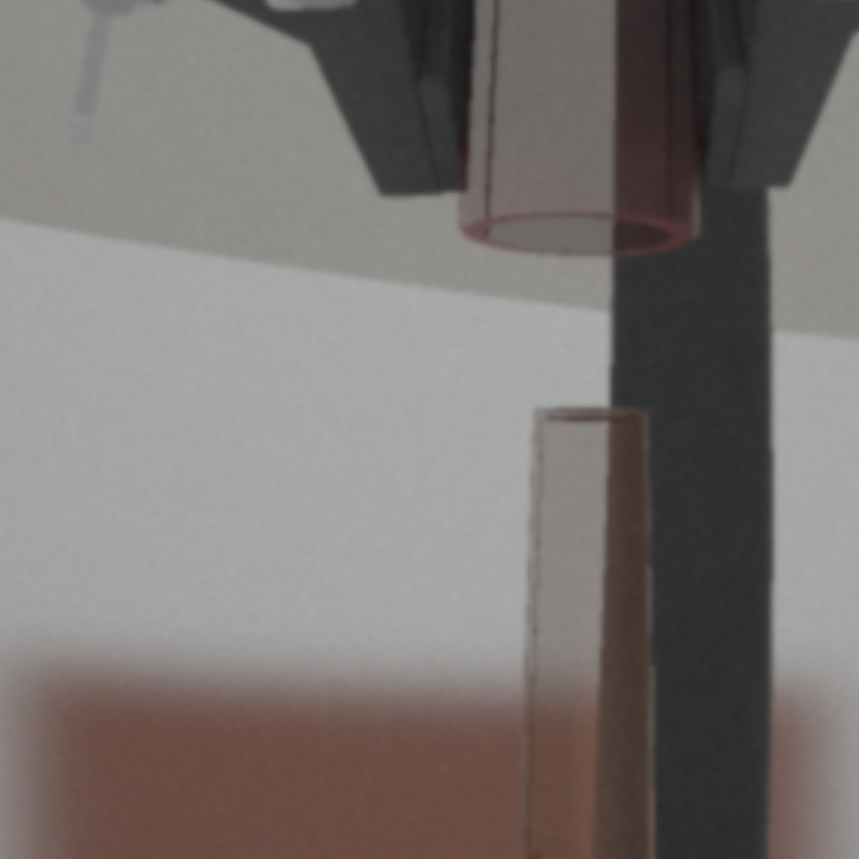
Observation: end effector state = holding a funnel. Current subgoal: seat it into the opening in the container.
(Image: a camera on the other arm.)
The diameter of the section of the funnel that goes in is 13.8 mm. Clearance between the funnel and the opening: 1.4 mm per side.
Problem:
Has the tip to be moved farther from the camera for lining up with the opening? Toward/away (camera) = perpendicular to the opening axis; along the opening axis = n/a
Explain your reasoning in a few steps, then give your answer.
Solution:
Tip at (590, 410), opening at (578, 236)
Gap along the axis ≈ 14.9 mm
Pushed straight in, it lands at (592, 260)
Its miss has a component of 23.4 px farther from the camera
Scale that way ≈ 1.89 px/mm
Offset = 23.4 / 1.89 = 12.4 mm
So: no

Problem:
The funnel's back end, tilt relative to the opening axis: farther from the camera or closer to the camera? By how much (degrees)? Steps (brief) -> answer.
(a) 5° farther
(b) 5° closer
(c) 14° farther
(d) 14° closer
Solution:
Tip at (590, 410)
30 mm back along its center line: (587, 703)
If it were straight, that would be at (585, 711)
The difference has a component of 6.4 px farther from the camera
At about 2.34 px/mm, that's 6.4 / 2.34 = 2.7 mm
Its back end leans asin(2.7 / 30) = 5° that way, so its tip points closer to the camera
So: a
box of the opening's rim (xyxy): [484, 216, 671, 252]
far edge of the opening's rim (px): (578, 252)
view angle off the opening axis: 79°
